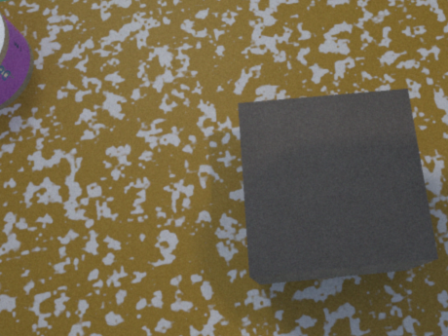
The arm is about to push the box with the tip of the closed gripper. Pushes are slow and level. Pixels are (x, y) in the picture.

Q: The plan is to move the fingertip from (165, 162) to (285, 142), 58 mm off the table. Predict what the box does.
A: It slides, and turns clockwise by about 20° (seen from above).

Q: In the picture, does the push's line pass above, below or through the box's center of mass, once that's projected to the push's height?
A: Above it

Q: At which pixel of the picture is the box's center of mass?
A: (328, 193)

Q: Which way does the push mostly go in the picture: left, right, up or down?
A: right
